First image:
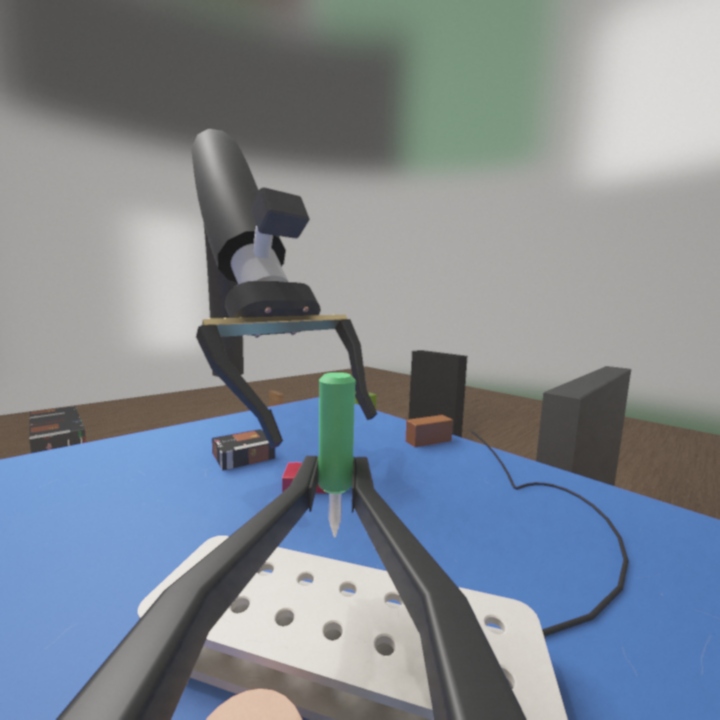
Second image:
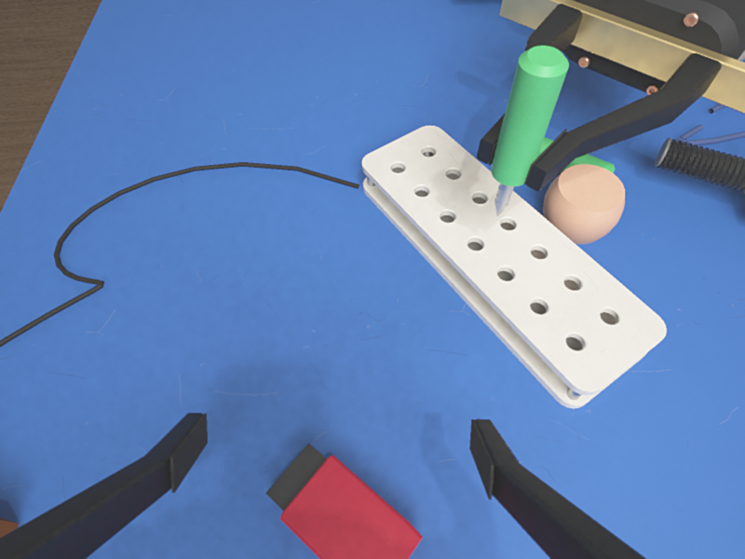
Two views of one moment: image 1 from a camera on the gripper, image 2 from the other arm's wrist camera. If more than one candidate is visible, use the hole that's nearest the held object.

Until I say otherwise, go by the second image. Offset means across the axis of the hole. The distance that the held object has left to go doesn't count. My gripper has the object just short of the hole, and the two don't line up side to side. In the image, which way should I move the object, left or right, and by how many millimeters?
Left, 5.7 mm

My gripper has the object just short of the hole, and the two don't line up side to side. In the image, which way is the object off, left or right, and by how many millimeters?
Right, 5.7 mm

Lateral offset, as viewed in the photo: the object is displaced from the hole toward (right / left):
Right

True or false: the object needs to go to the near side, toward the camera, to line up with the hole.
False

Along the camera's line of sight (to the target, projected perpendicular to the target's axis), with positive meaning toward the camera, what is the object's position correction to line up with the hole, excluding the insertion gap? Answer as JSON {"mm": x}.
{"mm": -2.6}
